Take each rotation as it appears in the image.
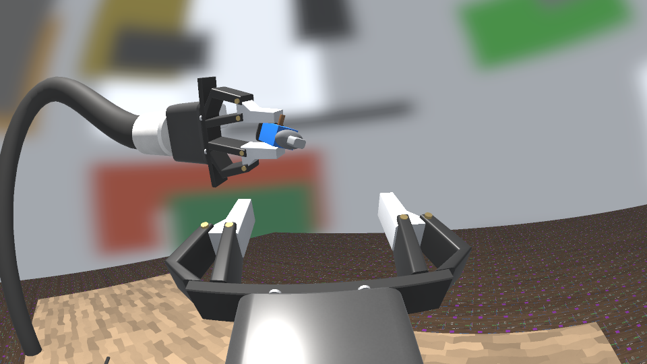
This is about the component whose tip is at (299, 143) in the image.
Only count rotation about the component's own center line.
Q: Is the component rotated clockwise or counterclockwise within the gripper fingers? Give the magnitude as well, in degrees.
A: clockwise, 21°
